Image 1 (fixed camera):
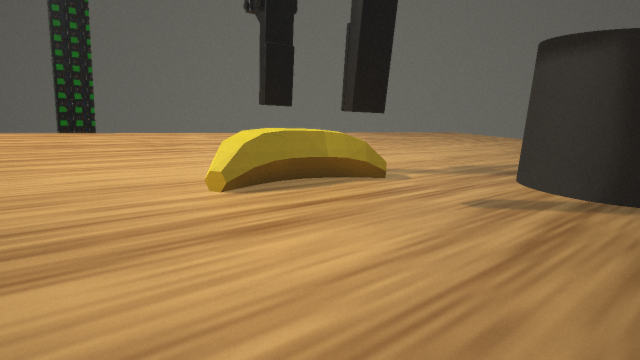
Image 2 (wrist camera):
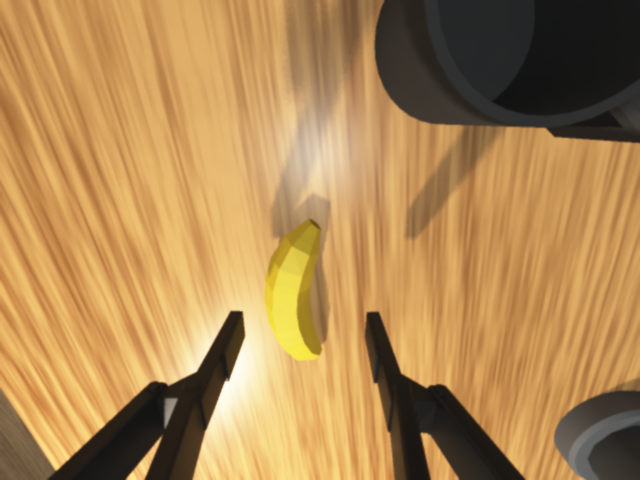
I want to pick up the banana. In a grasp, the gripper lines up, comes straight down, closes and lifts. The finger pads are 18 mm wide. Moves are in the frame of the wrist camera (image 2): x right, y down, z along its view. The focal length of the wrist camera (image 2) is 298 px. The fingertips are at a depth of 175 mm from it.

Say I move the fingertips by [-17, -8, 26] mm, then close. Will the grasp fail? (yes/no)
no

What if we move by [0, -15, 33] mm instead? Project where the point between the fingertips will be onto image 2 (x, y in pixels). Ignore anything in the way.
[307, 288]

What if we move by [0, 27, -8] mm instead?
[304, 377]
